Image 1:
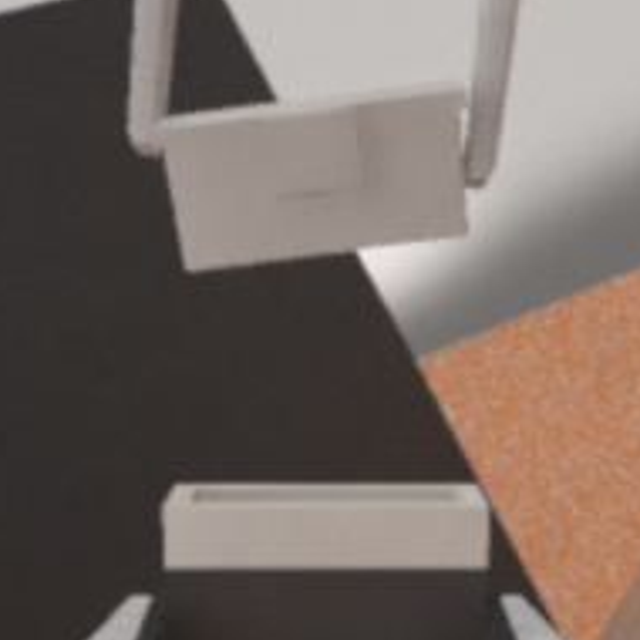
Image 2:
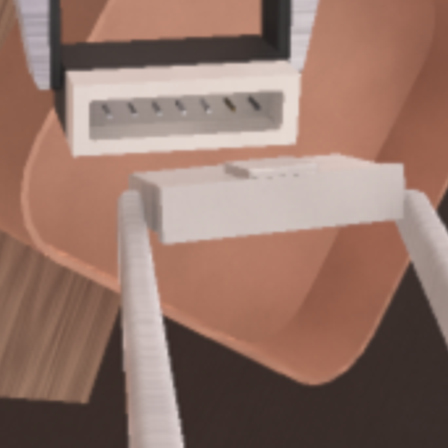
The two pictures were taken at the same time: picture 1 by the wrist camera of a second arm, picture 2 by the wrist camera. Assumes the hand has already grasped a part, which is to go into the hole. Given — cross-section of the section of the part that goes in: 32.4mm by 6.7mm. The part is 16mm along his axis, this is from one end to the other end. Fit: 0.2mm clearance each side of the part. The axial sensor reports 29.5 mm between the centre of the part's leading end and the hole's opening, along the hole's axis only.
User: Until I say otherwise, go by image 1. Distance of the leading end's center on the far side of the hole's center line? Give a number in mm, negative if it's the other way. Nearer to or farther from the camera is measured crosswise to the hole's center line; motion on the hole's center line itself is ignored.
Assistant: -0.1
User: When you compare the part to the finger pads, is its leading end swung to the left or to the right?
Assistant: Right
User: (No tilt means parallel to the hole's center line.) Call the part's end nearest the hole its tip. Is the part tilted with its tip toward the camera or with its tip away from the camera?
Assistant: It's tilted 15.3° with its tip away from the camera.
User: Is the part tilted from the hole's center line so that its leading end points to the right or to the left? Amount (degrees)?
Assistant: 7.1° right
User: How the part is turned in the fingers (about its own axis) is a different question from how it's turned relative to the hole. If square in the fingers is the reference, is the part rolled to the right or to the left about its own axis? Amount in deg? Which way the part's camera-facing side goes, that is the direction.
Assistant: 3.2° right
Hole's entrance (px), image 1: (326, 494)
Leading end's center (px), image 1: (326, 246)
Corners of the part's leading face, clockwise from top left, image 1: (191, 256), (462, 221), (469, 236), (186, 272)
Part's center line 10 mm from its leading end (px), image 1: (315, 159)
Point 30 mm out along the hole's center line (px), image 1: (326, 242)
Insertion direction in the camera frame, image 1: [0.00, 0.97, 0.23]
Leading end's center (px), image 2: (236, 186)
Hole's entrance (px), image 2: (186, 115)
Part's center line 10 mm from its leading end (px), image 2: (266, 196)
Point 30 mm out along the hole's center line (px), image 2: (237, 188)
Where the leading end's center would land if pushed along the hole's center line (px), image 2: (186, 114)
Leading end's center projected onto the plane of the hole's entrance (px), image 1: (326, 495)
